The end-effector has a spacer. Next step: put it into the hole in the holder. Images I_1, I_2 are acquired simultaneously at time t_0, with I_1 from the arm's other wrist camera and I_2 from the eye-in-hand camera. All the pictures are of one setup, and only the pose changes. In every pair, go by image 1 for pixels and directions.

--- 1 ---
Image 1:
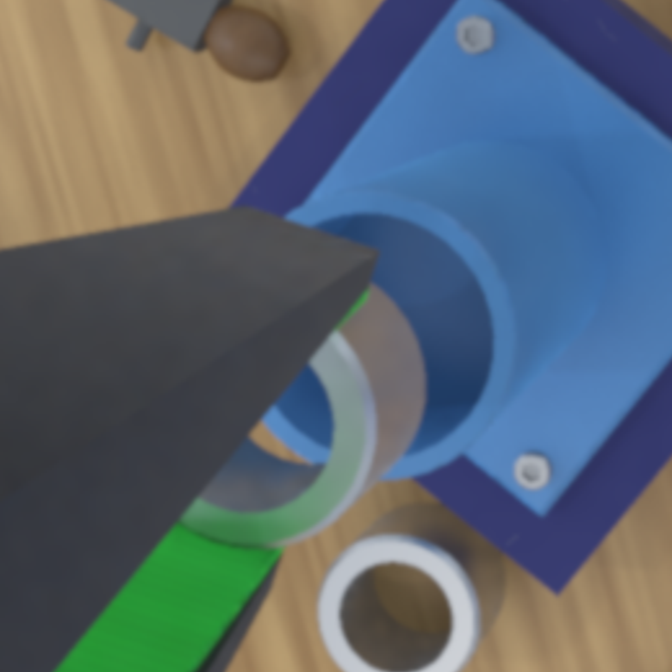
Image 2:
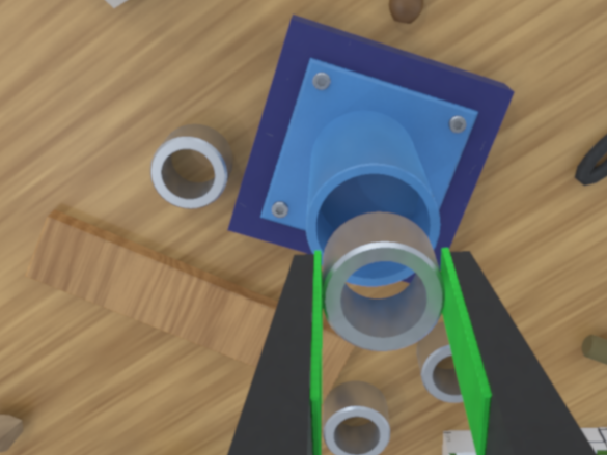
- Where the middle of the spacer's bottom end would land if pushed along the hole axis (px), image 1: (371, 337)

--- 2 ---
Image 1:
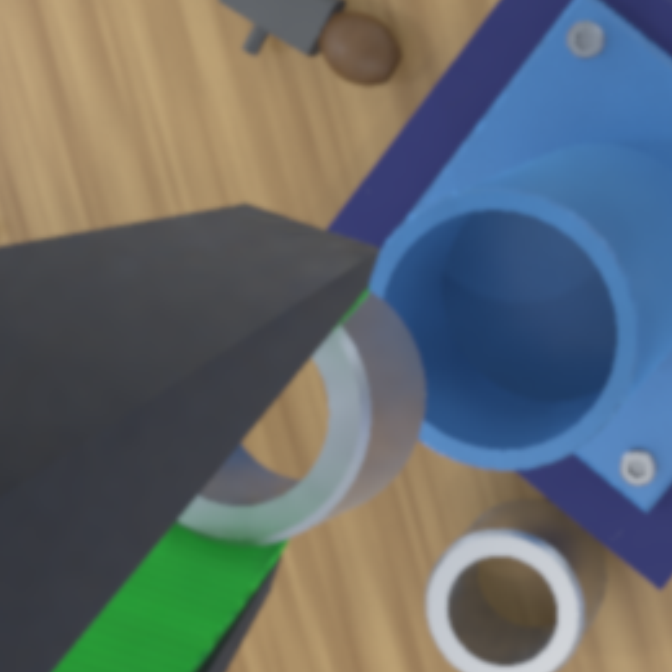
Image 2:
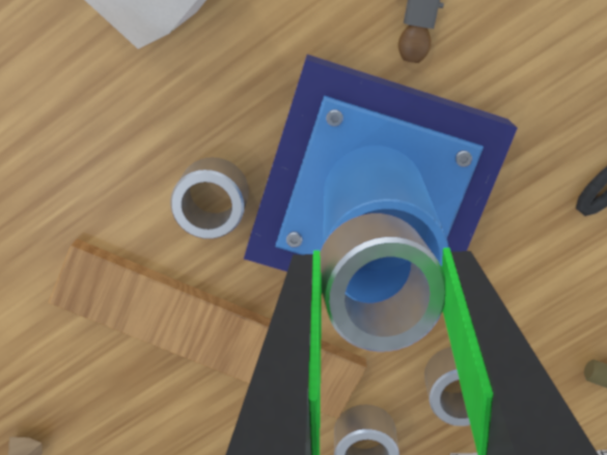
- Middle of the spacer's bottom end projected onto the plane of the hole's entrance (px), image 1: (399, 337)
